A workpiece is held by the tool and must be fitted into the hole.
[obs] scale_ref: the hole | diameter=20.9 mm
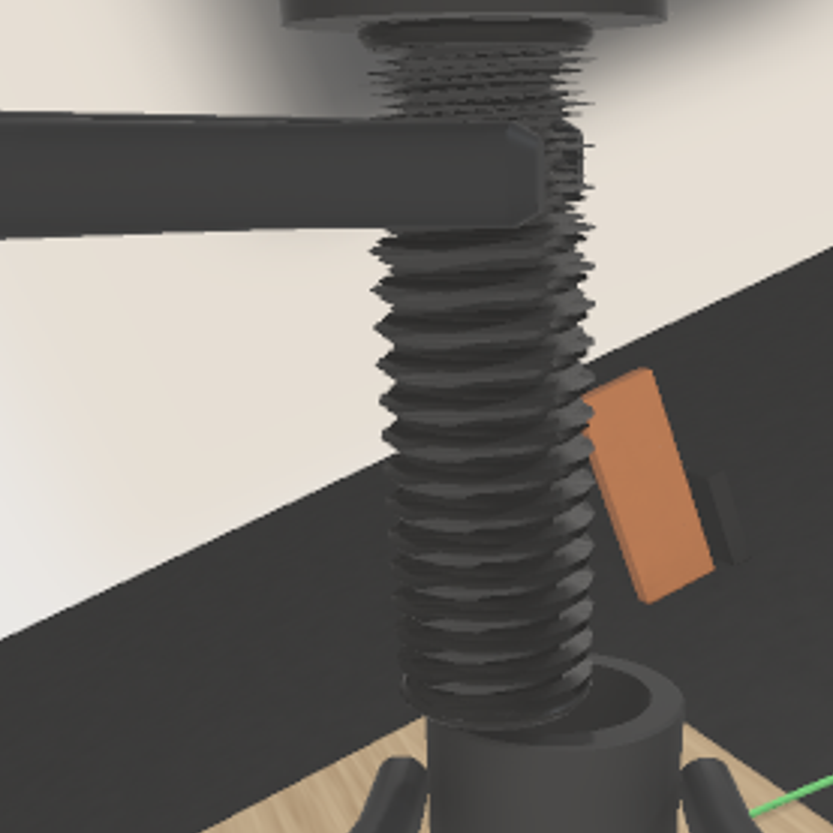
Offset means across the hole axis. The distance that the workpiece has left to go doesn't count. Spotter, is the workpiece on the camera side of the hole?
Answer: Yes

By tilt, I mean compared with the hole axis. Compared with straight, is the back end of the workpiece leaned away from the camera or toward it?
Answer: Toward the camera

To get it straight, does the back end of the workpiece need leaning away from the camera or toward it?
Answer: Away from the camera

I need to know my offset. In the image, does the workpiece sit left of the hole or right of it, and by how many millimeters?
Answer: Left of it, 6.1 mm

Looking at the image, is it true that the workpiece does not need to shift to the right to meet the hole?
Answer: No
